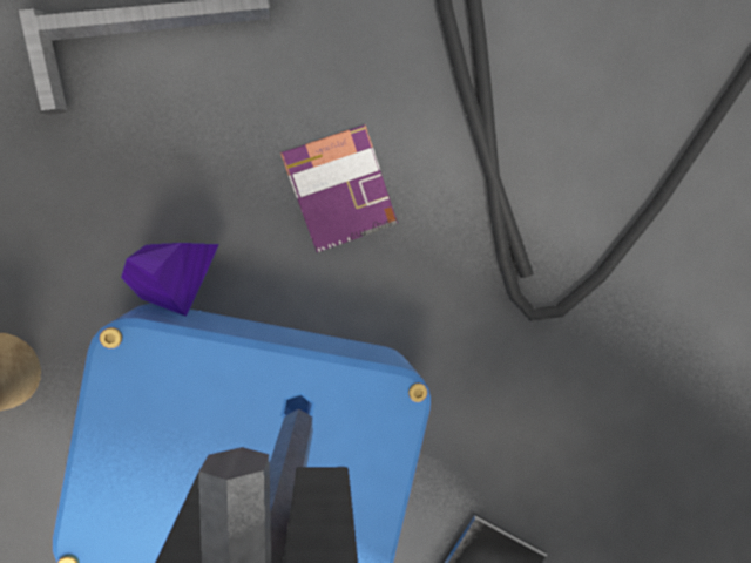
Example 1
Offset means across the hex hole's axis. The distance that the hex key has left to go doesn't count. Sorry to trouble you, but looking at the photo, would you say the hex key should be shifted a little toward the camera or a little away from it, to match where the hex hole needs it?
away
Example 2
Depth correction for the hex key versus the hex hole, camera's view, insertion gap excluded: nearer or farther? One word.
farther
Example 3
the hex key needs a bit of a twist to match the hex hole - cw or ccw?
cw
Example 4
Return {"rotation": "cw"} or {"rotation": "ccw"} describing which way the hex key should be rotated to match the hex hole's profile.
{"rotation": "cw"}
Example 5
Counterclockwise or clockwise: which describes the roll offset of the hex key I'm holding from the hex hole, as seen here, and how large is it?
Counterclockwise, 12°.
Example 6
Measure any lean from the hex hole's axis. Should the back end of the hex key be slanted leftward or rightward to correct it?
It should be slanted rightward.
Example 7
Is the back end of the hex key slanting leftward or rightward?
It slants leftward.
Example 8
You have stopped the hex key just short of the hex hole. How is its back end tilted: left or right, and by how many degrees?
Left, 7°
